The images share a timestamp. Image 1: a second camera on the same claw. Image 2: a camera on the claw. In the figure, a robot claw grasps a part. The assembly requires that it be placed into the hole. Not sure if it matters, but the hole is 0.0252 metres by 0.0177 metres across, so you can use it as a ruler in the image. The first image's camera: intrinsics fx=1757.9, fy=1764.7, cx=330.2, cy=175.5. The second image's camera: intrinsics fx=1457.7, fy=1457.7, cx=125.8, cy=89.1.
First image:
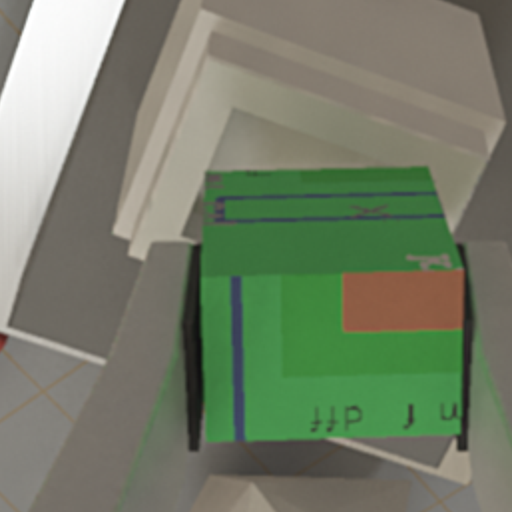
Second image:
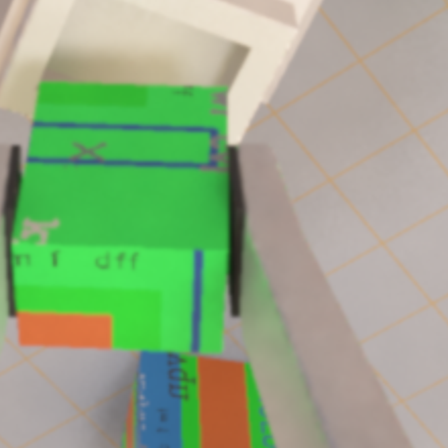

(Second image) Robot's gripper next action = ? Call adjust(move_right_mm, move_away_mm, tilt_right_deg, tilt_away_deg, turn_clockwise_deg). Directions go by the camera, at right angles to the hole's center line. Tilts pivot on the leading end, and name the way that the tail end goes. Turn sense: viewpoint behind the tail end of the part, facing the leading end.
adjust(1.1, -2.5, 2, -7, 22)
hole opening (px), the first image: (306, 208)
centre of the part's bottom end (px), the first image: (317, 241)
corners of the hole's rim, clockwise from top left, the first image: (232, 106), (435, 180), (377, 304), (179, 236)
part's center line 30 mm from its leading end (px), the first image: (333, 356)
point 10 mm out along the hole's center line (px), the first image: (307, 249)
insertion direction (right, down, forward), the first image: [-0.02, -0.43, 0.90]
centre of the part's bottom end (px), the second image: (133, 134)
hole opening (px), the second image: (142, 69)
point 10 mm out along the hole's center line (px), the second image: (142, 106)
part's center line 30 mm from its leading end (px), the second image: (119, 298)
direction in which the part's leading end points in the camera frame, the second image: [0.06, -0.61, 0.79]
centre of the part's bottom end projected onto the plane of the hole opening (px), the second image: (134, 84)
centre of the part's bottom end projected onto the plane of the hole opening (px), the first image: (316, 189)
